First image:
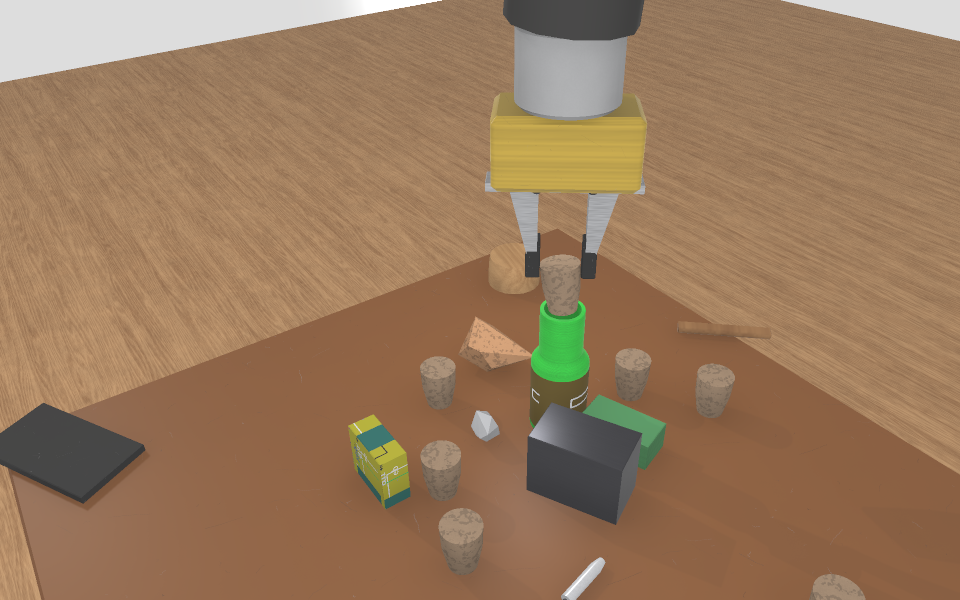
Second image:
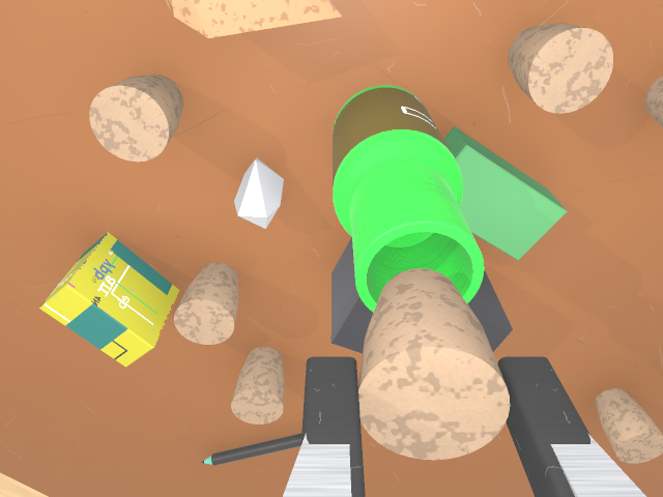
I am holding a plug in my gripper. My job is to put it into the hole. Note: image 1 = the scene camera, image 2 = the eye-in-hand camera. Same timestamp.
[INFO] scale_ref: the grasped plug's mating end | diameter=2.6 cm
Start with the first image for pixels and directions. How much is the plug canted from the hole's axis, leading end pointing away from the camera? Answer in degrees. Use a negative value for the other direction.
-6
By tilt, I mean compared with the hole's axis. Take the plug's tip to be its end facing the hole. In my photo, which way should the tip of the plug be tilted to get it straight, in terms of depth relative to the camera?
Away from the camera
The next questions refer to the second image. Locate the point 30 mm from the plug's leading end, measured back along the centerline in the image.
(429, 388)
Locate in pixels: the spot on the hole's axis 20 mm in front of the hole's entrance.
(434, 332)
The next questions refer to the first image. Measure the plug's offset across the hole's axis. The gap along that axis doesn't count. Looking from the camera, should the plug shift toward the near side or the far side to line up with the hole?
Far side
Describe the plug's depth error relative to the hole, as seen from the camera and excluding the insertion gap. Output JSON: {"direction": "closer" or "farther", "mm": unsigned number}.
{"direction": "closer", "mm": 5.3}
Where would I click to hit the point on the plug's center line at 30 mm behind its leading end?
(560, 269)
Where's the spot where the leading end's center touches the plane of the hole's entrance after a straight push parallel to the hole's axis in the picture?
(562, 313)
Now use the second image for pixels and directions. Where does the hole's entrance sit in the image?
(419, 277)
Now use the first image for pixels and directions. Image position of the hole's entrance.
(562, 308)
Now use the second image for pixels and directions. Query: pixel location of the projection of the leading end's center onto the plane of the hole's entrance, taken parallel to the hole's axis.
(416, 294)
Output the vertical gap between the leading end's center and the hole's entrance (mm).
3.5 mm
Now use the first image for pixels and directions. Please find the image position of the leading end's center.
(562, 308)
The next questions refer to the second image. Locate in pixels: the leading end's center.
(418, 303)
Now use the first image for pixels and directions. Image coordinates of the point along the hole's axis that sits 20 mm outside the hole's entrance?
(564, 284)
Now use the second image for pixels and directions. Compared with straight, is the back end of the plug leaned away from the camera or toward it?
Toward the camera
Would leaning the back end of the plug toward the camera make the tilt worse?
Yes
